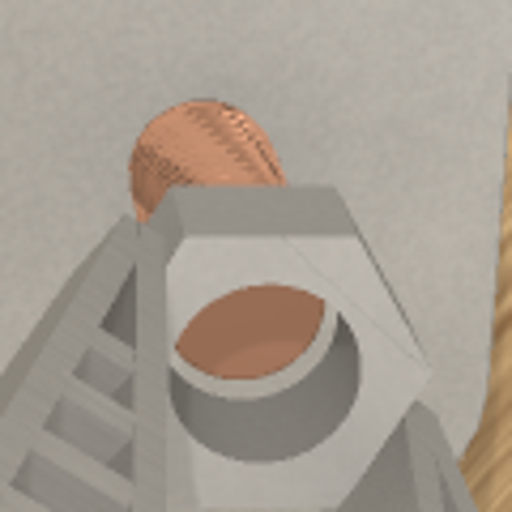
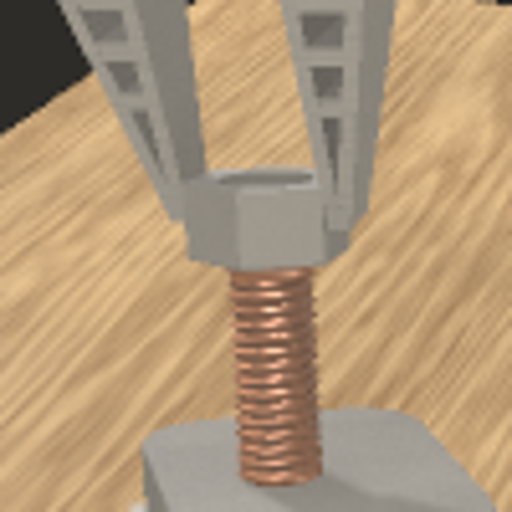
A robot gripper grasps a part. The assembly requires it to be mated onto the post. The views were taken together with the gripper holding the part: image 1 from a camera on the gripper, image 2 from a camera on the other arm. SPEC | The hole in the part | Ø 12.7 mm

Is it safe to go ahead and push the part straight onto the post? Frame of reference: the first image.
Yes. It's lined up and straight, so push it straight on.
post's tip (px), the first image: (244, 306)
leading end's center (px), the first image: (246, 314)
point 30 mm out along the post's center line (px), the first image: (304, 501)
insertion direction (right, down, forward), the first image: [-0.14, -0.33, 0.93]
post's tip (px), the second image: (270, 265)
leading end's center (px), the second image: (270, 254)
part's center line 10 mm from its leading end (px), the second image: (266, 180)
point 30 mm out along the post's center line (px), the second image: (260, 37)
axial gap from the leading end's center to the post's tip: 1.5 mm
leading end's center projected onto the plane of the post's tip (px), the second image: (270, 265)
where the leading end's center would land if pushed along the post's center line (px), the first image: (244, 306)
